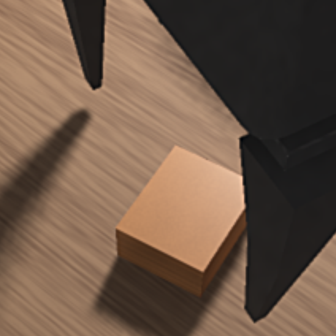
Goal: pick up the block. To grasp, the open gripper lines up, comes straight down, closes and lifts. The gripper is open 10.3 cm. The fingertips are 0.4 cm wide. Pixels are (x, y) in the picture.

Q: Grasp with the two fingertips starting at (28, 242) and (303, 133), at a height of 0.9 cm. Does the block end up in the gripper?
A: No
